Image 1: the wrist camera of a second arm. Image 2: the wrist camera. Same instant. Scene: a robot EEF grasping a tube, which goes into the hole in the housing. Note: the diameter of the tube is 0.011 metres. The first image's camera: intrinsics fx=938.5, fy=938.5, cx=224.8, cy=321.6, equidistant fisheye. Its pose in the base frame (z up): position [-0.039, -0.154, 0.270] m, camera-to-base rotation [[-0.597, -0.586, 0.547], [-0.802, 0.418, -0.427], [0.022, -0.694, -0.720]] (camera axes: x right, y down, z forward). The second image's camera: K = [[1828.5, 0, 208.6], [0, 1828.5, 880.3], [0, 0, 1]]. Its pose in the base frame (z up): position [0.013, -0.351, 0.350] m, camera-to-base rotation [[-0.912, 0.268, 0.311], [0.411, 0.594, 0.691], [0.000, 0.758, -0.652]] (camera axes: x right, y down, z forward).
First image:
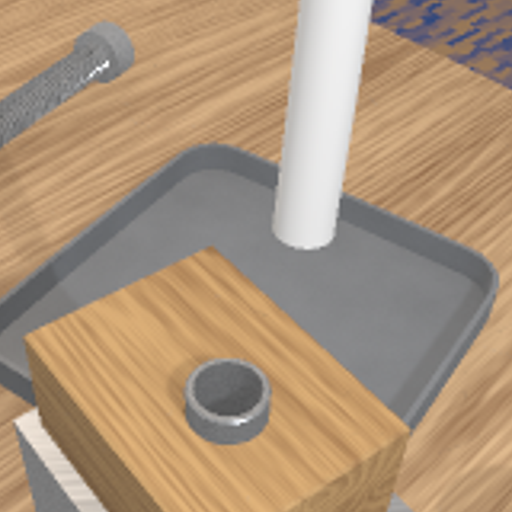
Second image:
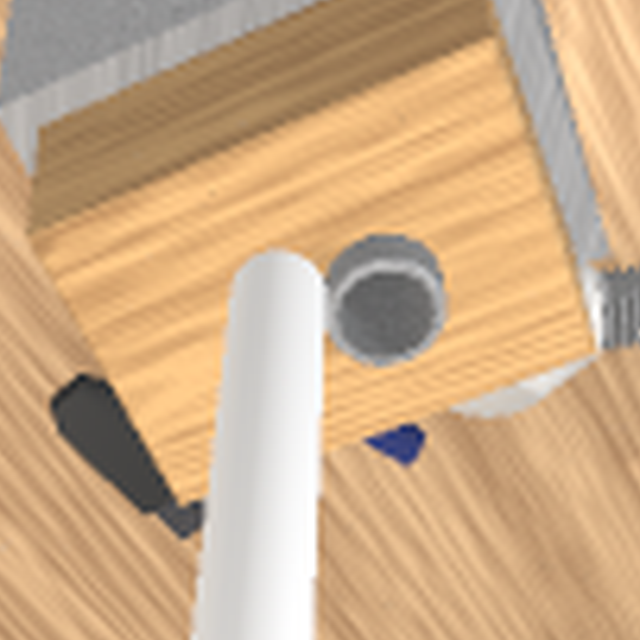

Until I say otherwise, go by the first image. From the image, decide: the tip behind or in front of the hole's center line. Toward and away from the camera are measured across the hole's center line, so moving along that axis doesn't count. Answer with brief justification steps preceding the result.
The first image: tip at [303, 230], hole at [228, 388]
The second image: tip at [278, 295], hole at [386, 315]
Let g be the gap along the axis, d the offset away from the first image's camera, and s the offset to the right in the first image
s ≈ 11.4 mm
In the first image it looks 28.6 mm out along the axis: 0.64 g + 0.77 d - 0.04 s = 28.6
In the second image it looks -4.0 mm out along the axis: 0.54 g - 0.38 d - 0.75 s = -4.0
Solving: g = 22.1 mm, d = 19.4 mm
Final answer: behind
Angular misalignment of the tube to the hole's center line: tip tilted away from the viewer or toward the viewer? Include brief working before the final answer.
If it were straight, the tube would be seen about 50° from end-on
It's seen about 55° from end-on
Its back end leans 55 - 50 = 5° away from the viewer, so its tip points toward the viewer
Final answer: toward
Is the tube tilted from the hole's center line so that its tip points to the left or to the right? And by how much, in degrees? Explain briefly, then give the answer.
Tip at [303, 230]
30 mm back along its center line: [325, 80]
If it were straight, that would be at [317, 86]
The difference has a component of 7.7 px to the right
At about 6.27 px/mm, that's 7.7 / 6.27 = 1.2 mm
Its back end leans asin(1.2 / 30) = 2° that way, so its tip points to the left
Final answer: left, 2 degrees
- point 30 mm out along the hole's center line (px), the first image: [232, 266]
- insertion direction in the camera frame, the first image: [-0.02, 0.69, 0.72]
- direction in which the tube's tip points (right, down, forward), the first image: [-0.07, 0.74, 0.66]
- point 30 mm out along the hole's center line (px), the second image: [402, 455]
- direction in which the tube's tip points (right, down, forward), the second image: [0.06, -0.71, 0.70]
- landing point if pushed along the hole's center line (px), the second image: [273, 196]
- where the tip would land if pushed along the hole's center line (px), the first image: [294, 317]
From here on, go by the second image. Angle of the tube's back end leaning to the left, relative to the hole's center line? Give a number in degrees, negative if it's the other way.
3
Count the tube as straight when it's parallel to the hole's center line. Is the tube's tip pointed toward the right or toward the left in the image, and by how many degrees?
Toward the right, 3°
